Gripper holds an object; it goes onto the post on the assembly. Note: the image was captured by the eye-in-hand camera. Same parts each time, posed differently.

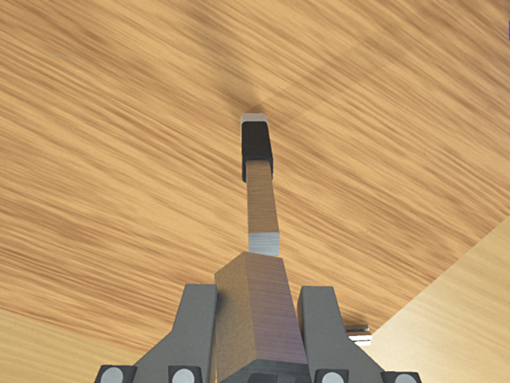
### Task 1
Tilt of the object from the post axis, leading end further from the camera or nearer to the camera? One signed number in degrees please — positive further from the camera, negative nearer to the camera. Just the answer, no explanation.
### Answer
-1

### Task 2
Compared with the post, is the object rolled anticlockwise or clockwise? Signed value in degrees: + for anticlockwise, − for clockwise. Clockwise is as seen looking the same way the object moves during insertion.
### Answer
-18
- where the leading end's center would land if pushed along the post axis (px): (251, 245)
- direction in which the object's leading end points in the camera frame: [-0.09, -0.54, 0.84]

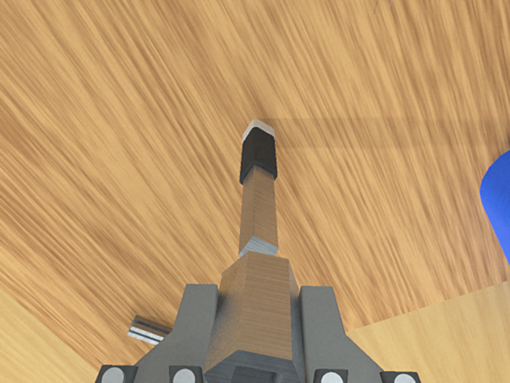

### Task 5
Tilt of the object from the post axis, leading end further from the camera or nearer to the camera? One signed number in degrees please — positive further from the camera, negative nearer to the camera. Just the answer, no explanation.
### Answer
2

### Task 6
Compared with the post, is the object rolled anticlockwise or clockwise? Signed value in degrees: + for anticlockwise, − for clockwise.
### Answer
19
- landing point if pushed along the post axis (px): (260, 249)
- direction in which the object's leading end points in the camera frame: [0.06, -0.49, 0.87]

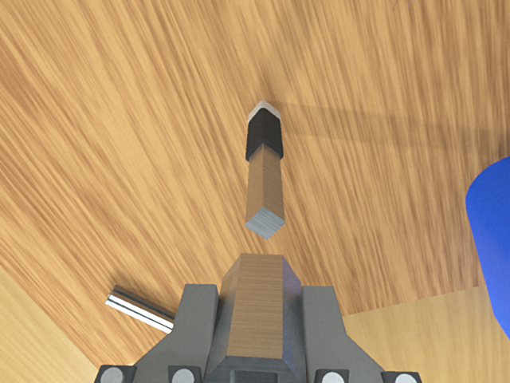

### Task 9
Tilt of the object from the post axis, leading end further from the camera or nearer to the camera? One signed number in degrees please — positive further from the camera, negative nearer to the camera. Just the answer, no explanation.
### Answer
1
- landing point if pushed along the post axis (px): (261, 234)
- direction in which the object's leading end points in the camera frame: [0.07, -0.51, 0.86]

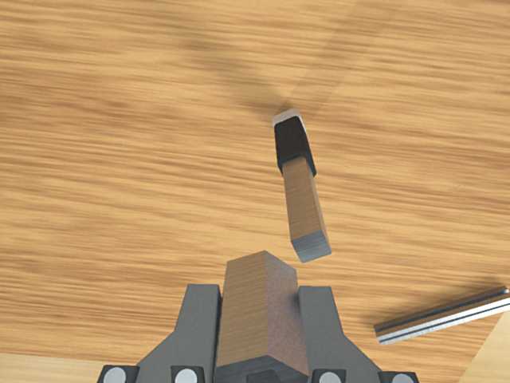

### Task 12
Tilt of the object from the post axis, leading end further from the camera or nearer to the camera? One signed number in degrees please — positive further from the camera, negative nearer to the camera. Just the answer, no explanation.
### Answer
0

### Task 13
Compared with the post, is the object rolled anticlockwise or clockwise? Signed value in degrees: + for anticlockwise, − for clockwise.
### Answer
-3
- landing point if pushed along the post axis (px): (258, 261)
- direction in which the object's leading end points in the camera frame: [0.02, -0.52, 0.85]

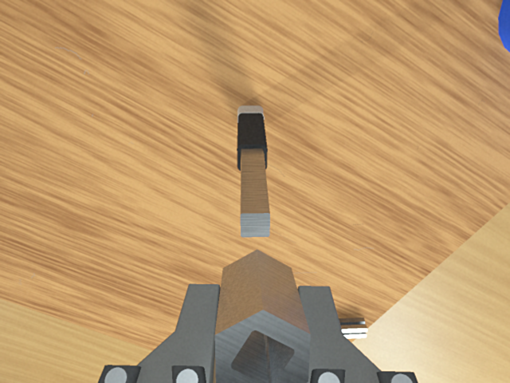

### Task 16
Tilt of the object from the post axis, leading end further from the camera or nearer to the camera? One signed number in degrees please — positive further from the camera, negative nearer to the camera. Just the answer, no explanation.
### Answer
18

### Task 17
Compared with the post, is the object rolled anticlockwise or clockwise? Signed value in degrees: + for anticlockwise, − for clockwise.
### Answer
-31
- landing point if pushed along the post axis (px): (254, 236)
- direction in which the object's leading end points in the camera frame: [-0.02, -0.23, 0.97]

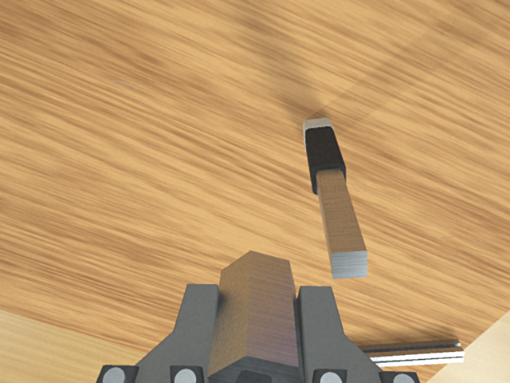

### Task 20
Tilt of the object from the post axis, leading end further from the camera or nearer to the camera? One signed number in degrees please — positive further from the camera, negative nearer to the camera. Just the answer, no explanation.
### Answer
-1

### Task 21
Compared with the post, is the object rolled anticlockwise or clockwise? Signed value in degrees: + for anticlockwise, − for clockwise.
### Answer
-26
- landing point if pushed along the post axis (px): (259, 273)
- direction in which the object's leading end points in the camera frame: [0.03, -0.53, 0.85]

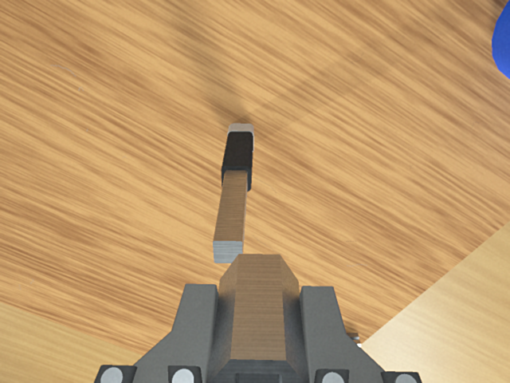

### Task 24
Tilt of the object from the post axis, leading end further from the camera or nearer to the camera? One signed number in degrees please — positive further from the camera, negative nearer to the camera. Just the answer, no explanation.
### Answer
0

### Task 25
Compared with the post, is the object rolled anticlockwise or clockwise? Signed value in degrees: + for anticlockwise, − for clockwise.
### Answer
0
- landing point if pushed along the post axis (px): (259, 238)
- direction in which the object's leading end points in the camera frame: [0.03, -0.53, 0.85]

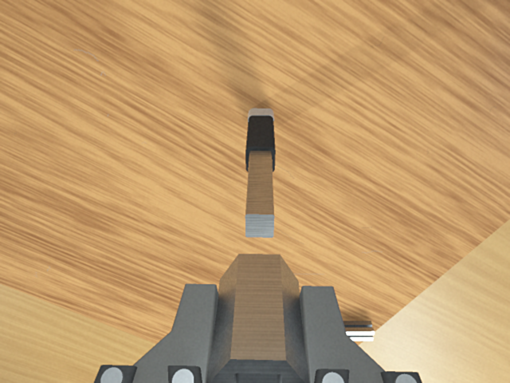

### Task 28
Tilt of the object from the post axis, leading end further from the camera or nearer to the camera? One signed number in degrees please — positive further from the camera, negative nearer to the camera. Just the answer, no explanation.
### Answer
0

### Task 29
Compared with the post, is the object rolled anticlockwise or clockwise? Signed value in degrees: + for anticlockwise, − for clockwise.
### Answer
0
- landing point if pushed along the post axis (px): (259, 226)
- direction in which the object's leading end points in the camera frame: [0.03, -0.53, 0.85]
